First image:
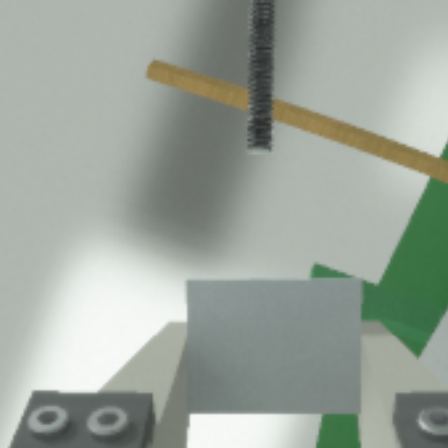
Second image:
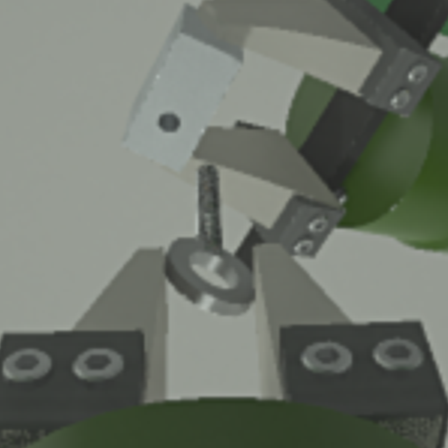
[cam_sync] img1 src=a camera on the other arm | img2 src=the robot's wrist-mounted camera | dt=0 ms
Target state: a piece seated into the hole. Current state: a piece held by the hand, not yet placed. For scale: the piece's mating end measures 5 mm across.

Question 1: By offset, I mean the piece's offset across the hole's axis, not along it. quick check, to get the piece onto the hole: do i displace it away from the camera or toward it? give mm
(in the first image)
away from the camera, 9 mm

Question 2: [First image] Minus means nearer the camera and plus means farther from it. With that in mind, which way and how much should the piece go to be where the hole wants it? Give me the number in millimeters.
+9 mm

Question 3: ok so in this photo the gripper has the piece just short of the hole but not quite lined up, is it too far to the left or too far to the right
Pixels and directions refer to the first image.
too far to the right

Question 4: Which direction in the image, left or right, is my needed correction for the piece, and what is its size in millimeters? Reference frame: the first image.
Left, 2 mm
